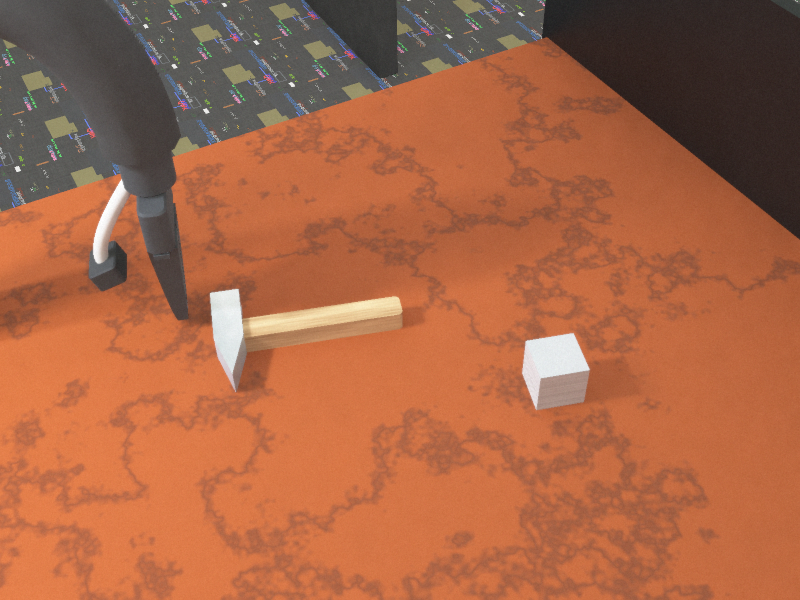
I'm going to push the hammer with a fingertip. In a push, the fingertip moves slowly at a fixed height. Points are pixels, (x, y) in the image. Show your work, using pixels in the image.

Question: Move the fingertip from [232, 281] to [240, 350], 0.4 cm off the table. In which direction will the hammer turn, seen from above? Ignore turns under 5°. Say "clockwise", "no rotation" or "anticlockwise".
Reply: Center of mass: [237, 331]
The line of the push goes through the center of mass.
That leaves almost no lever to turn it.
Answer: no rotation
